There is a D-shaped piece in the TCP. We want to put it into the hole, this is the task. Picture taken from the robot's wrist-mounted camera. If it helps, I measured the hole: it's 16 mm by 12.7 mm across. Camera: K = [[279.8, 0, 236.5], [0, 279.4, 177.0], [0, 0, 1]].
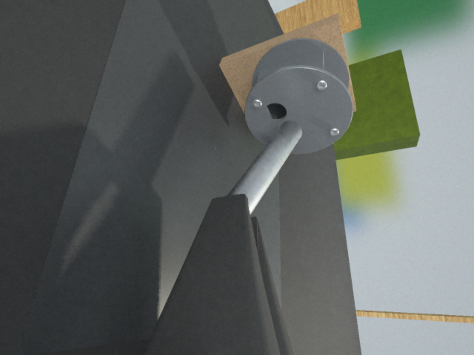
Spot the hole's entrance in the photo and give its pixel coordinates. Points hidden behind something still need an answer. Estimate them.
[275, 112]
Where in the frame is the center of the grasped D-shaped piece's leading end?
[291, 130]
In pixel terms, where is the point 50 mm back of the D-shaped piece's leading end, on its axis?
[261, 172]
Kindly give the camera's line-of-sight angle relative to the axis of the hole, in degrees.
37.0°
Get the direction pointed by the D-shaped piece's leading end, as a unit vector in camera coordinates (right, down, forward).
[0.47, -0.59, 0.65]
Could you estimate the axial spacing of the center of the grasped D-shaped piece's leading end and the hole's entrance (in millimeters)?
13.5 mm
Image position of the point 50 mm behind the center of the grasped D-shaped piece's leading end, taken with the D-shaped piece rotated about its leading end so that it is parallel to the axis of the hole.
[286, 187]
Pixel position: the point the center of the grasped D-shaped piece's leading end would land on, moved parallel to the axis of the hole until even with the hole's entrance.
[292, 117]
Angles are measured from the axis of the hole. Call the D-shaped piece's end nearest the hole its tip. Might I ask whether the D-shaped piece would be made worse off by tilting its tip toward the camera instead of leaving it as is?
No
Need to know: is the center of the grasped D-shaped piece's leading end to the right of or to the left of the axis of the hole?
Right
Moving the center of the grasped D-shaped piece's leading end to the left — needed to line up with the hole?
Yes
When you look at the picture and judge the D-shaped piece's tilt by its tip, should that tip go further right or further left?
The tip should go further left.
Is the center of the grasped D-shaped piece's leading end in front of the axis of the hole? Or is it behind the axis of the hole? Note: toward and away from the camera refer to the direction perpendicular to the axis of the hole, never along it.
Behind
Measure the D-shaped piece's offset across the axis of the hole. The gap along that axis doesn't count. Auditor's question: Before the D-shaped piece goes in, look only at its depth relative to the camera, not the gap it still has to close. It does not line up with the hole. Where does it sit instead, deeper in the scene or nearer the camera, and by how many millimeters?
Deeper in the scene, 3.3 mm
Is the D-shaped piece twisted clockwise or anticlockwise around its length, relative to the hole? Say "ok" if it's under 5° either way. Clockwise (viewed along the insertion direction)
Clockwise
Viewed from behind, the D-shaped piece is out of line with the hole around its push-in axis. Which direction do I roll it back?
Counterclockwise
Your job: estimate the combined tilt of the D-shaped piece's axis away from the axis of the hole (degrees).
19.3°
